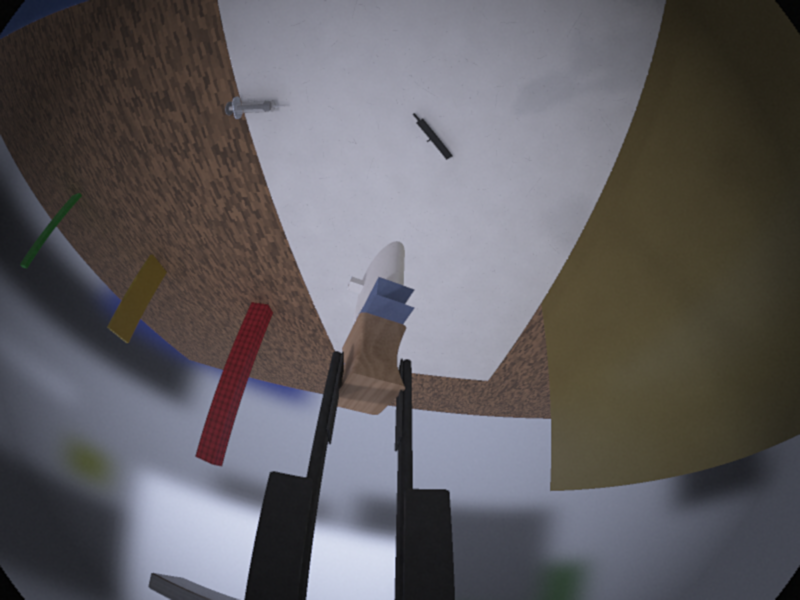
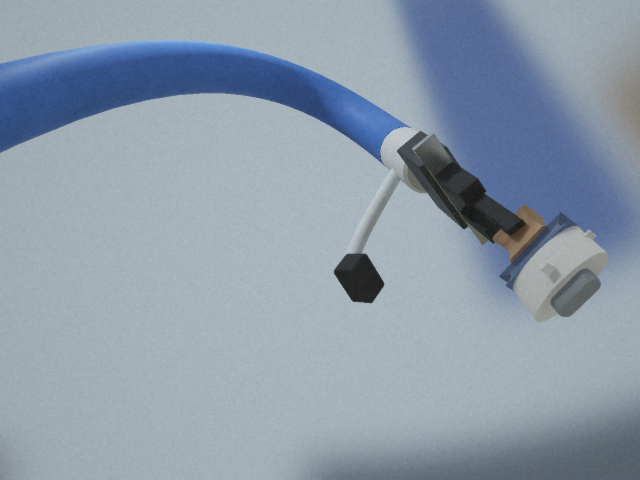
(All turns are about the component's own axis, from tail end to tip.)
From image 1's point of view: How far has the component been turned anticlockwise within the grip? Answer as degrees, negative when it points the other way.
-16.3
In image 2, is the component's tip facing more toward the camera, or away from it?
Toward
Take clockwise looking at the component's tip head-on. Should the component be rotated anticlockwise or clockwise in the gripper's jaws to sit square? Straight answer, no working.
Clockwise
